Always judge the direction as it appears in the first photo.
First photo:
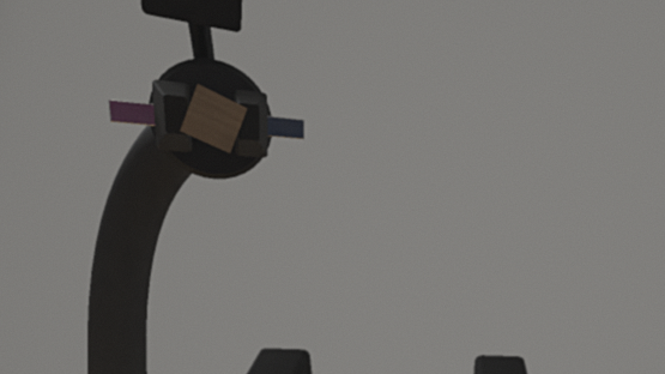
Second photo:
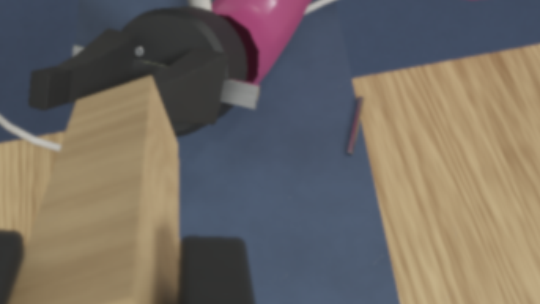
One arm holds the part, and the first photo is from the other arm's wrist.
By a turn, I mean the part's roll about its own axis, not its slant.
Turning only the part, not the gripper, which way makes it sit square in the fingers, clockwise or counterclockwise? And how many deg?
Counterclockwise, 21°
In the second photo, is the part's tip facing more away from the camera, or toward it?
Away
